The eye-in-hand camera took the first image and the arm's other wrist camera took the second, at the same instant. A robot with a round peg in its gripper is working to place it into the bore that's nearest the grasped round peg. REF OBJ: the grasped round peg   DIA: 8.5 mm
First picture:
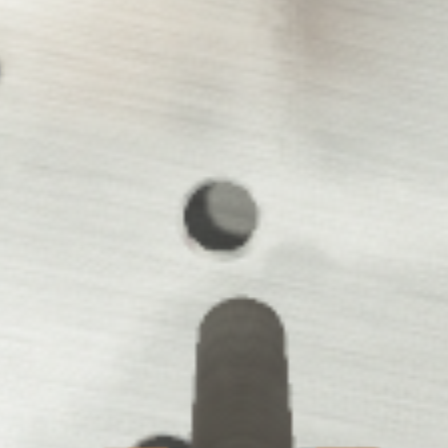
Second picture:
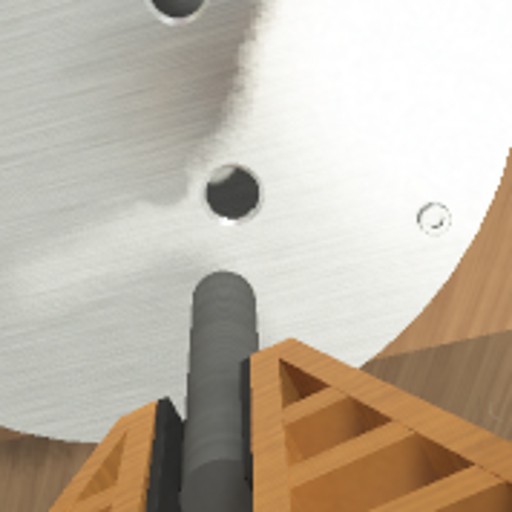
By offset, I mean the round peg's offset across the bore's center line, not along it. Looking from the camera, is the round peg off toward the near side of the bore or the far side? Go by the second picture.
Far side
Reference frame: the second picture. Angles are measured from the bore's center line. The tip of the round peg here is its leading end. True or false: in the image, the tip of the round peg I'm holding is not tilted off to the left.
False
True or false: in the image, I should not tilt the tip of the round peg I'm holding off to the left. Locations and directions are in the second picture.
True
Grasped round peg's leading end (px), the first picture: (241, 338)
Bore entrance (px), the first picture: (221, 219)
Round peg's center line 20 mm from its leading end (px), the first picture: (241, 429)
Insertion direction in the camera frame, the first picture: [-0.02, -0.36, 0.93]
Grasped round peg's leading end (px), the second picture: (223, 300)
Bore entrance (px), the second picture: (232, 195)
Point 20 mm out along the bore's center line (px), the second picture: (228, 233)
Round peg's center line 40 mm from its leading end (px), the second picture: (225, 454)
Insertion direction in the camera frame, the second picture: [0.05, -0.35, 0.94]
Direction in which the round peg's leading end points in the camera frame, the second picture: [0.01, -0.35, 0.94]
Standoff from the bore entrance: 41.1 mm
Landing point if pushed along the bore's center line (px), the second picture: (231, 207)
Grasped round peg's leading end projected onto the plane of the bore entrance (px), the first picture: (229, 204)
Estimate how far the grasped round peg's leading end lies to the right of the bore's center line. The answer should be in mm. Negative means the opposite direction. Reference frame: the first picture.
1.1
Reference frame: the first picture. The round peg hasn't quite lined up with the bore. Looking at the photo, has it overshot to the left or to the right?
It has overshot to the right.
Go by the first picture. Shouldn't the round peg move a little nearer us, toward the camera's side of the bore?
No
